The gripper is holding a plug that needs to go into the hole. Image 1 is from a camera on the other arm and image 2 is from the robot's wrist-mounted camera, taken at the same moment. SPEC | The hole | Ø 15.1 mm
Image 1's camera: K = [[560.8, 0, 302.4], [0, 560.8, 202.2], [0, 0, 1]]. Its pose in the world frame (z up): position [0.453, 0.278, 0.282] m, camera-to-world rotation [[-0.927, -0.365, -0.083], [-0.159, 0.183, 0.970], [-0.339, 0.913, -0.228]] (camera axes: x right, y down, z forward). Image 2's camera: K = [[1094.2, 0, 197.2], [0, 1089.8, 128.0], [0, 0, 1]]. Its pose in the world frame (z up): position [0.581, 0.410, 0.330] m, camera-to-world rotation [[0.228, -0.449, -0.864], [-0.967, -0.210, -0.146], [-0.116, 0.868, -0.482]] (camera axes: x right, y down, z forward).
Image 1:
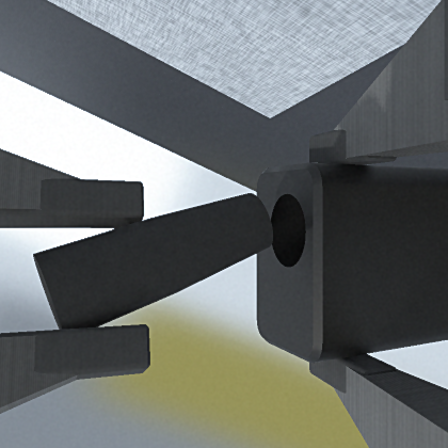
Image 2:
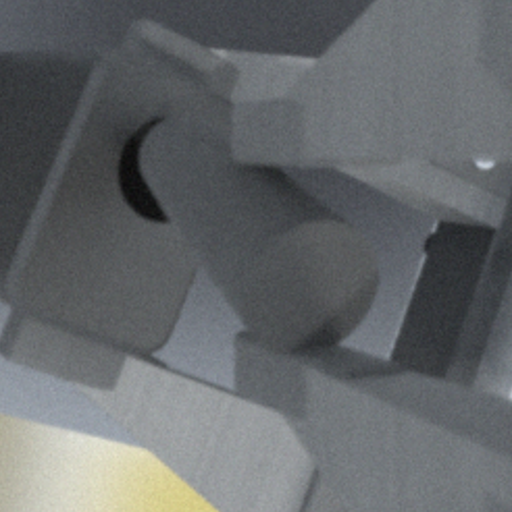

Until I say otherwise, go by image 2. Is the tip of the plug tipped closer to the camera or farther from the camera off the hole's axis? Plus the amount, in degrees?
farther, 5°

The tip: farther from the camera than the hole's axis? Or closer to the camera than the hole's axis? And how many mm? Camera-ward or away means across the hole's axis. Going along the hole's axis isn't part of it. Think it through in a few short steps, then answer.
Image 2: tip at (180, 155), hole at (166, 170)
Image 1: tip at (258, 220), hole at (287, 230)
Let g be the gap along the axis, d the offset away from image 2's camera, and s the offset downward in image 2
s ≈ -2.5 mm
In image 2 it looks 1.6 mm out along the axis: 0.47 g + 0.88 d + 0.01 s = 1.6
In image 1 it looks 5.8 mm out along the axis: 0.88 g - 0.48 d - 0.09 s = 5.8
Solving: g = 5.7 mm, d = -1.2 mm
=> closer, 1.2 mm

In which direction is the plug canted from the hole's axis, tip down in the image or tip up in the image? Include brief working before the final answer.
Tip at (180, 155)
30 mm back along its center line: (269, 246)
If it were straight, that would be at (308, 174)
The difference has a component of 77.9 px down in the image
At about 8.91 px/mm, that's 77.9 / 8.91 = 8.7 mm
Its tail end leans asin(8.7 / 30) = 17° that way, so its tip points up in the image
=> up

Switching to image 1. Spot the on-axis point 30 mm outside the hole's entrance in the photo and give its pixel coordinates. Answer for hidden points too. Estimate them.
(139, 234)

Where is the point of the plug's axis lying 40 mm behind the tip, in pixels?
(53, 295)

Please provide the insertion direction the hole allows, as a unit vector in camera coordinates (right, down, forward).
[0.86, 0.00, 0.51]

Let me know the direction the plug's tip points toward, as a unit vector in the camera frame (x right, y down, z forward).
[0.83, -0.30, 0.47]

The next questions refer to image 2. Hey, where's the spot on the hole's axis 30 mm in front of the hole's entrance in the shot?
(284, 192)

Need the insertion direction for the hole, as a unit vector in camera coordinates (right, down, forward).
[-0.49, -0.05, 0.87]

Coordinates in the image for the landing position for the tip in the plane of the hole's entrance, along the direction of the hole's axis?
(161, 152)

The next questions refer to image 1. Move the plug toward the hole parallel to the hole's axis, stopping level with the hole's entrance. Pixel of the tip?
(282, 220)

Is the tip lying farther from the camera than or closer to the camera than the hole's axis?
farther

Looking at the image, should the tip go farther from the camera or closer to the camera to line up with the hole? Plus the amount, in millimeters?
closer, 1.7 mm

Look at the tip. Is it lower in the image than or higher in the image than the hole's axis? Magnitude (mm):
higher, 2.2 mm
